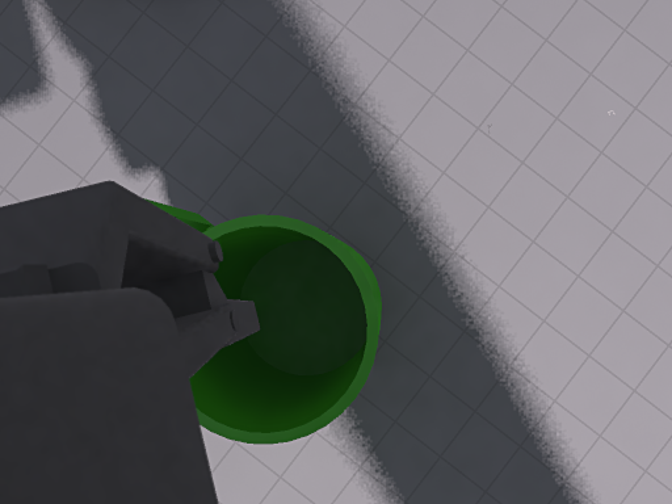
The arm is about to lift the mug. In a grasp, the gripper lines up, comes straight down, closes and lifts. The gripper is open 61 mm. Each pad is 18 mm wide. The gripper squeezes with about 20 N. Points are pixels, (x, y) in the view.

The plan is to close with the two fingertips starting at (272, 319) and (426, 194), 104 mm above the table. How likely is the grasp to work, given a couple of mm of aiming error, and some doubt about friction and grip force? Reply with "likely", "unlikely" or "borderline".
borderline
